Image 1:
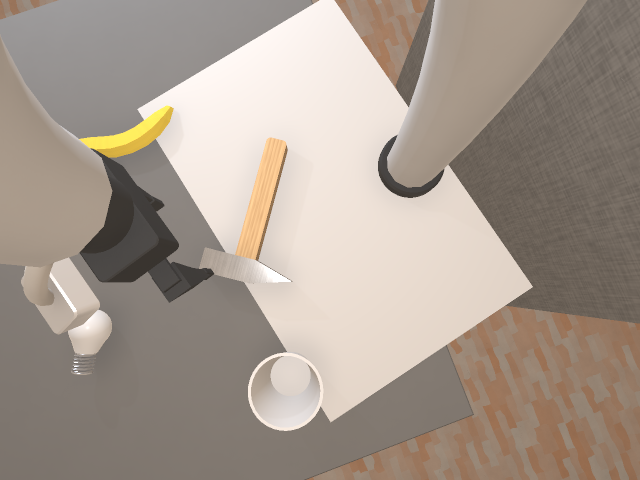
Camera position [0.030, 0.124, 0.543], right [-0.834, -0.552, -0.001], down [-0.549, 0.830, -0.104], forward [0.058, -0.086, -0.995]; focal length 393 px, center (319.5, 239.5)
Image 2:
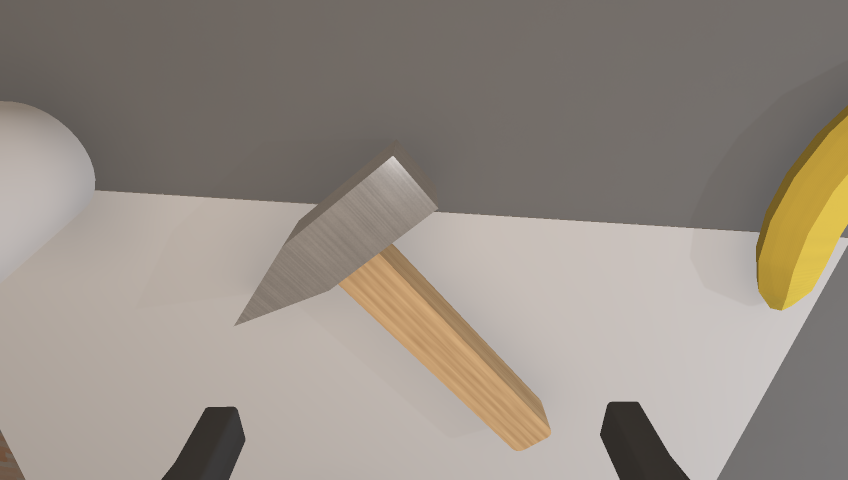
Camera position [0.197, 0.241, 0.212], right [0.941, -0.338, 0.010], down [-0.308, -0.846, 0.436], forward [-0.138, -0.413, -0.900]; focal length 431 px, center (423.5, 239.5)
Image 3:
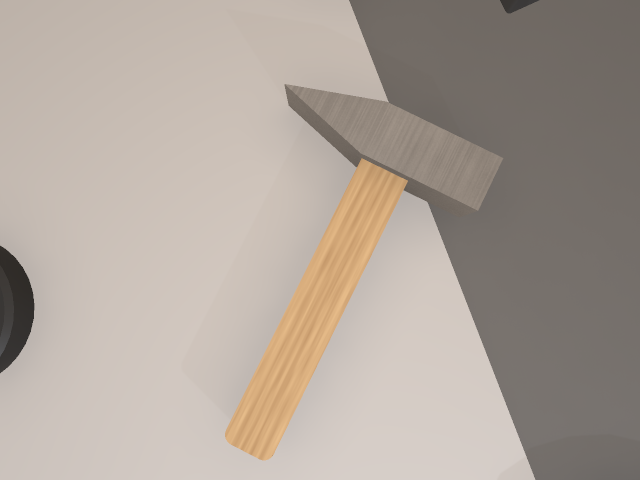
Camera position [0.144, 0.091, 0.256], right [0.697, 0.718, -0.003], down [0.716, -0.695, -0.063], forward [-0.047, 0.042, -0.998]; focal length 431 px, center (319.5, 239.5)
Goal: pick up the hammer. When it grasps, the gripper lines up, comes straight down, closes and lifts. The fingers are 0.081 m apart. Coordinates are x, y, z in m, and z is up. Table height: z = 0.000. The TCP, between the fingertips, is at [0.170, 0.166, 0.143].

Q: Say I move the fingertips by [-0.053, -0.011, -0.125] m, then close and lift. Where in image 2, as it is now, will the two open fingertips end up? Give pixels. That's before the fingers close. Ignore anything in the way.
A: [251, 263] and [409, 262]

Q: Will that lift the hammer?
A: No
